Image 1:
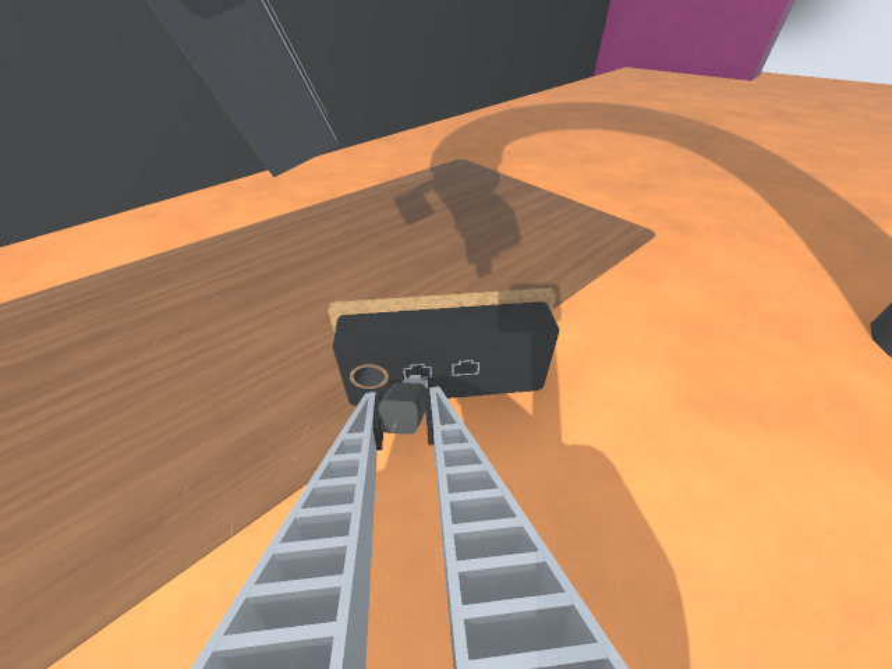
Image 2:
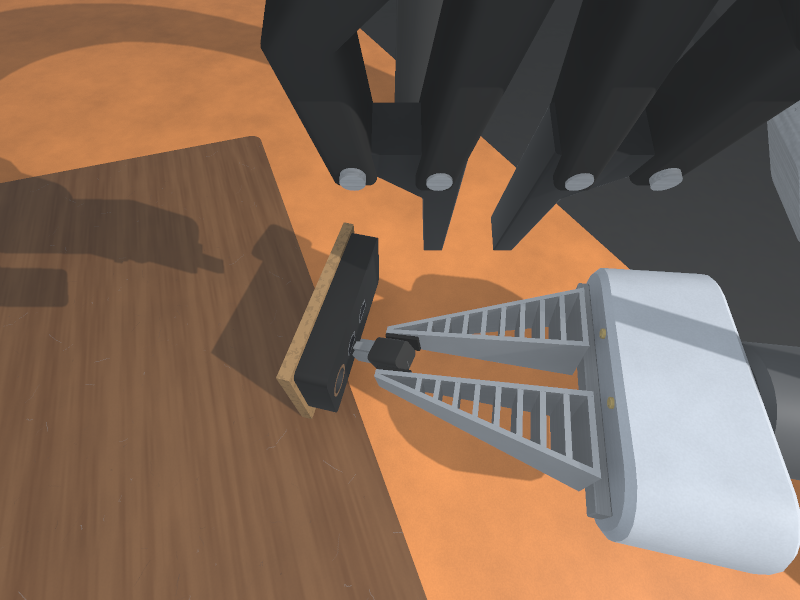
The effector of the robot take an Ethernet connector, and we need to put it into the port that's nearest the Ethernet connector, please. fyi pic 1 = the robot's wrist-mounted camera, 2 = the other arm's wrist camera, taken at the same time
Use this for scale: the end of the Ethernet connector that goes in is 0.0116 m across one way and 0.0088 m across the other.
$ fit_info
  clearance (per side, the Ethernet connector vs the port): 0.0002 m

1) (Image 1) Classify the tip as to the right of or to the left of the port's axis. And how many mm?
1 mm left
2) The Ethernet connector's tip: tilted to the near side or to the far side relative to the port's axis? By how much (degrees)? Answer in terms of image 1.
32.6 degrees to the far side
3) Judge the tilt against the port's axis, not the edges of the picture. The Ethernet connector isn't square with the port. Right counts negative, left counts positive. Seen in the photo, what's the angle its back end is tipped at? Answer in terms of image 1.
12.5°
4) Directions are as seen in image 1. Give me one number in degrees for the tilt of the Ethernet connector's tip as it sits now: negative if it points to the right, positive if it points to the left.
-12.5°
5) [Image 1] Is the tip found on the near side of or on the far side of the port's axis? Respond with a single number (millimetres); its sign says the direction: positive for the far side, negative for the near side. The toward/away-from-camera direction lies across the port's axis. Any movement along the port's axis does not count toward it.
3
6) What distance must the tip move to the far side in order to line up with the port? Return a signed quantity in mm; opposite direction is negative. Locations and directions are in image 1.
-3
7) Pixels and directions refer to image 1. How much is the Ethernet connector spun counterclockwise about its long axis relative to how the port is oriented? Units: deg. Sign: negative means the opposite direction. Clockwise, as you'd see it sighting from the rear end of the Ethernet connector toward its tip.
0.0
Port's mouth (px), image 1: (417, 373)
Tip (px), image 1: (416, 385)
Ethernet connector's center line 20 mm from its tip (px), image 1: (406, 401)
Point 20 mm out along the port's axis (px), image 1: (419, 407)
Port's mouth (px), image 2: (351, 343)
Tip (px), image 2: (359, 349)
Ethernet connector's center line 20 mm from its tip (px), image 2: (384, 353)
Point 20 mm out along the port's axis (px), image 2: (383, 350)
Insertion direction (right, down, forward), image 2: [-0.98, -0.20, 0.09]
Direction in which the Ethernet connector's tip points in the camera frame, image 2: [-0.78, -0.04, 0.63]
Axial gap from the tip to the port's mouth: 5 mm
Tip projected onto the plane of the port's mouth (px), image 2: (351, 347)
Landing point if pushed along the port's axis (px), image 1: (415, 377)
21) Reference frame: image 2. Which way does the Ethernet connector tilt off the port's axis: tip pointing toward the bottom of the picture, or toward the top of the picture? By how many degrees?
1.8 degrees down
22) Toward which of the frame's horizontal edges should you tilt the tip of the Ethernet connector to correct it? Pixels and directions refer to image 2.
Toward the top edge
